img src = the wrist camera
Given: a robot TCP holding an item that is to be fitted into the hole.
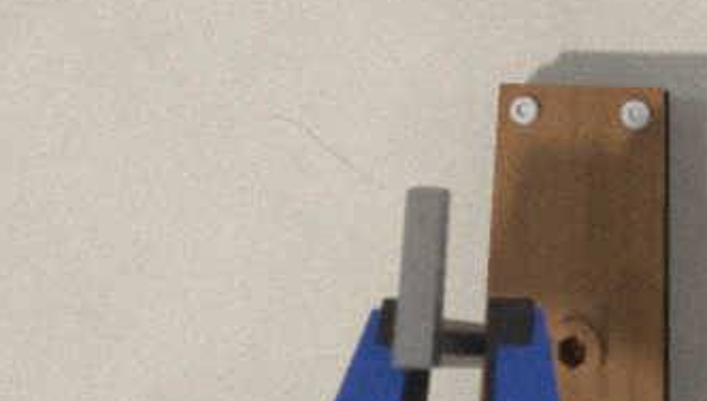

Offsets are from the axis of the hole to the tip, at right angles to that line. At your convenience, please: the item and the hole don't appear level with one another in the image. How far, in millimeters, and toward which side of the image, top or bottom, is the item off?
Toward the top, 3 mm

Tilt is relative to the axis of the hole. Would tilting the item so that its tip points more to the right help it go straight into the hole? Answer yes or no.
no

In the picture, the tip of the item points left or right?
right

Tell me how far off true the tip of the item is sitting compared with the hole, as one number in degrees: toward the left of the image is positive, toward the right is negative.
-9.7°

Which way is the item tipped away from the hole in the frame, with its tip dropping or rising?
dropping

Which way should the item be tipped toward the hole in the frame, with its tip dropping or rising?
rising

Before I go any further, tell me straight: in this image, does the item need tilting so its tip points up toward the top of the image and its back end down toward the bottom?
Yes

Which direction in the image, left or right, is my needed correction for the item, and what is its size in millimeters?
Right, 2 mm
